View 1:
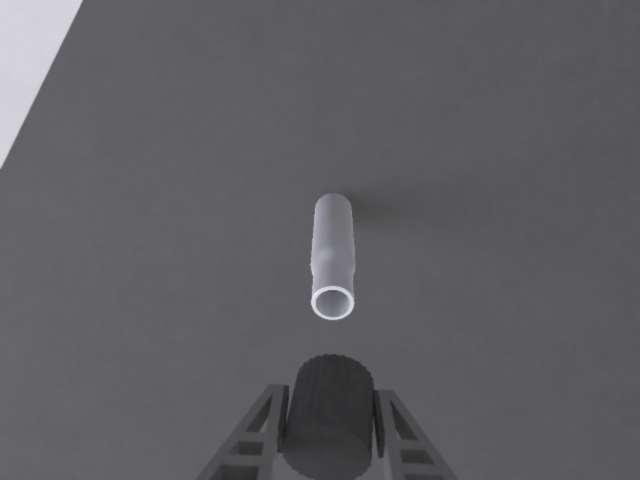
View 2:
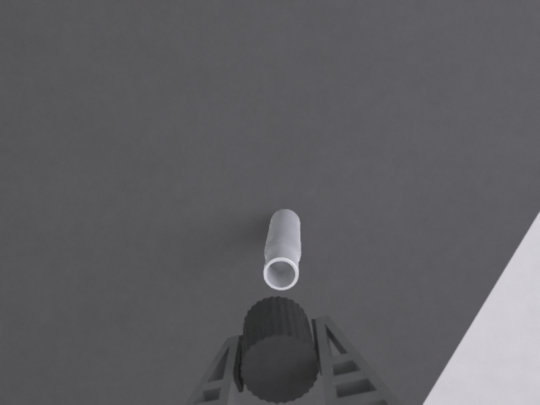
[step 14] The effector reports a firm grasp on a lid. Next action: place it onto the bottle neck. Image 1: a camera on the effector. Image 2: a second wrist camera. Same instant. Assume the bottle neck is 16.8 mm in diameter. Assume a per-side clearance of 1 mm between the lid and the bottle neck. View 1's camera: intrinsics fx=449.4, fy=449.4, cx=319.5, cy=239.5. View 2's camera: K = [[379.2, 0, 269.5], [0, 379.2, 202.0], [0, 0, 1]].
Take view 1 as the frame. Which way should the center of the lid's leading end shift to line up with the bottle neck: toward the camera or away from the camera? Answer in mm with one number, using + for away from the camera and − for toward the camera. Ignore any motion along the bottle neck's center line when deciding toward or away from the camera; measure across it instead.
1.6
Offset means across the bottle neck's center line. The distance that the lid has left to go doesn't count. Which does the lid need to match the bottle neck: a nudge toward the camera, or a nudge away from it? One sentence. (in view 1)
It needs a nudge away from the camera.
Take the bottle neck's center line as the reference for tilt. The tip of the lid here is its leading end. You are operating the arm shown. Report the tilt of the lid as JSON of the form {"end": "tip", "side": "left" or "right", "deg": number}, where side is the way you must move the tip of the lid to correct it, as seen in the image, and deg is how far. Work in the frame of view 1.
{"end": "tip", "side": "left", "deg": 5.8}
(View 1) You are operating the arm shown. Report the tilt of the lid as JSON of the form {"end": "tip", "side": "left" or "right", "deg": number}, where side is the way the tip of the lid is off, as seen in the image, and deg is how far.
{"end": "tip", "side": "right", "deg": 5.8}
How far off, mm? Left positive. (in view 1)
-0.9 mm
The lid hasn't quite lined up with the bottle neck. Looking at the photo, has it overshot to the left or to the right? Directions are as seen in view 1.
It has overshot to the right.
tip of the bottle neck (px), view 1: (332, 303)
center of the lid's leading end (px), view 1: (335, 382)
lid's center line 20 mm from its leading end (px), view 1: (327, 439)
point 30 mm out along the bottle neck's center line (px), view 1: (332, 360)
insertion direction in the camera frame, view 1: [0.03, -0.51, 0.86]
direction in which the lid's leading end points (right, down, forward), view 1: [0.13, -0.50, 0.86]
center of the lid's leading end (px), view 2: (275, 325)
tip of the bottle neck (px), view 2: (280, 274)
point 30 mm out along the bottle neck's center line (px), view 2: (278, 306)
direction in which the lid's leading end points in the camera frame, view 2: [-0.03, -0.22, 0.97]
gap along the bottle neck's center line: 40.7 mm
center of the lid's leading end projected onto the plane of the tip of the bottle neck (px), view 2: (280, 277)
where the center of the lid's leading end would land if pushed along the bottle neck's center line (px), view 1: (335, 300)
